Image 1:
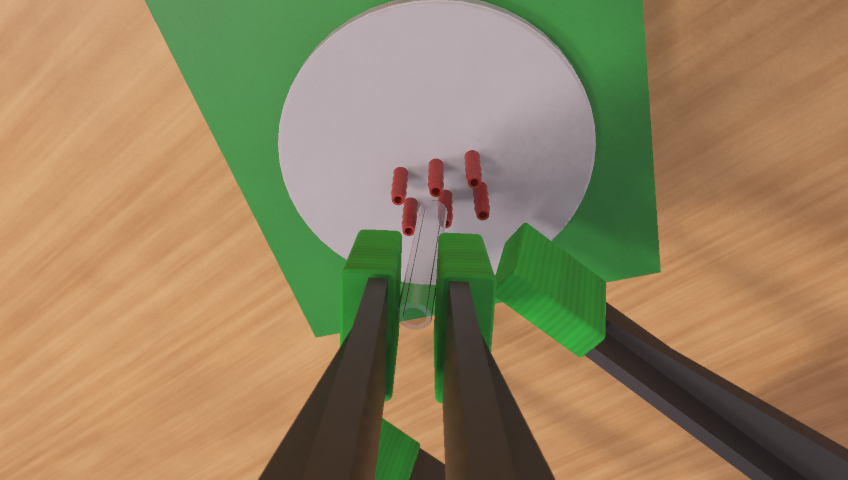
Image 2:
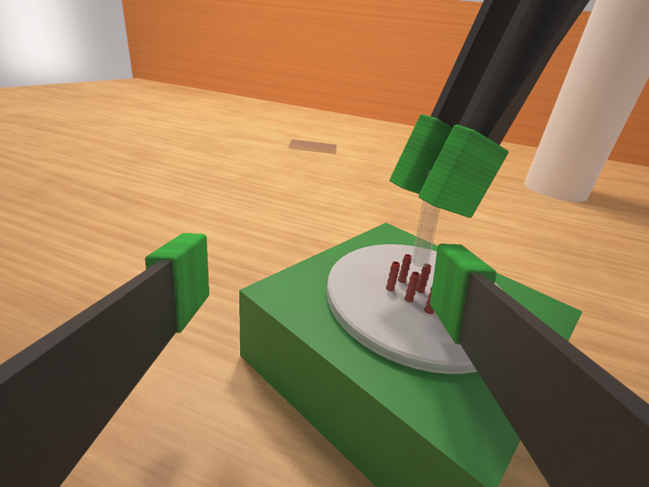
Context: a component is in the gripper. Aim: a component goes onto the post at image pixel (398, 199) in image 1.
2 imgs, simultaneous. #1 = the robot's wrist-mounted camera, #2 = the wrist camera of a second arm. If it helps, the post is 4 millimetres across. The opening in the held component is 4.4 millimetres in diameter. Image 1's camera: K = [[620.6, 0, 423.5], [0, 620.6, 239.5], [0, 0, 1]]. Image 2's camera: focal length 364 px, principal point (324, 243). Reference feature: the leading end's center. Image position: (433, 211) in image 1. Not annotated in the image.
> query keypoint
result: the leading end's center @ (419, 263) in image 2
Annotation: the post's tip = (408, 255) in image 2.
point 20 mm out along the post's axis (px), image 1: (393, 248)
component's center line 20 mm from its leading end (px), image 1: (424, 260)
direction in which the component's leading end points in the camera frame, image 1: [0.11, -0.57, 0.82]
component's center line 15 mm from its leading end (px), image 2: (426, 229)
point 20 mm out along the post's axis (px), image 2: (418, 213)
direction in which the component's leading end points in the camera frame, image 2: [-0.06, 0.90, 0.42]
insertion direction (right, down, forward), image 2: [-0.10, 0.86, 0.49]
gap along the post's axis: 2 mm
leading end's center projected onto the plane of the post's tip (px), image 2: (418, 267)
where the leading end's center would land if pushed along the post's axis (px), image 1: (433, 207)
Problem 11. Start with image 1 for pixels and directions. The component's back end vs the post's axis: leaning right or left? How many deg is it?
5.2° left
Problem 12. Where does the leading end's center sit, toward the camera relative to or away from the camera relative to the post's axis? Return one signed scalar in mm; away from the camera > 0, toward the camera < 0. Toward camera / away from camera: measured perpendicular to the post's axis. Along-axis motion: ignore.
2
